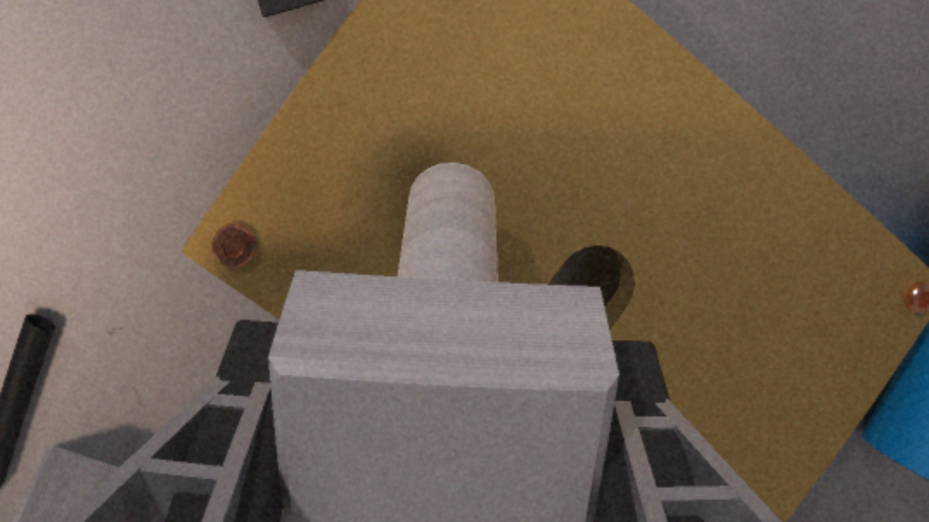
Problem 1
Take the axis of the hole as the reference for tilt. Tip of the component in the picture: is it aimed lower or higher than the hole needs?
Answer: higher
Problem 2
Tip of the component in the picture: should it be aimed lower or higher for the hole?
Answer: lower
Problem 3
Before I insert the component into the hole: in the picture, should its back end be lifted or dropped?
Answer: Lifted
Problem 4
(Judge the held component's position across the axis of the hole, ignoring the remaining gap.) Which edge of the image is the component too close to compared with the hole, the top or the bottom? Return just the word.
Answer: top
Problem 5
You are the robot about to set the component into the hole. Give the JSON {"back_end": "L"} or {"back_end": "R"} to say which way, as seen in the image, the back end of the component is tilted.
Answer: {"back_end": "L"}
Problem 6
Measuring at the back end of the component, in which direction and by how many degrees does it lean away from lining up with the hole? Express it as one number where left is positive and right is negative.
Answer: +12°
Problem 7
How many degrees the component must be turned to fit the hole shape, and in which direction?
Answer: 35° clockwise
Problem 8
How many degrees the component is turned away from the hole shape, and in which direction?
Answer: 35° counterclockwise
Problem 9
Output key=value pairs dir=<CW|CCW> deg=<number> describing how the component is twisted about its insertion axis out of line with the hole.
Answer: dir=CCW deg=35
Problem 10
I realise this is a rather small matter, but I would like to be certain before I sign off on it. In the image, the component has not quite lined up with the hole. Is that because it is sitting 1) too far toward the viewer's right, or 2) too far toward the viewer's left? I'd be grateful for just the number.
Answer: 2
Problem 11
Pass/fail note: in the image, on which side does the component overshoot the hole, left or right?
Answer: Left
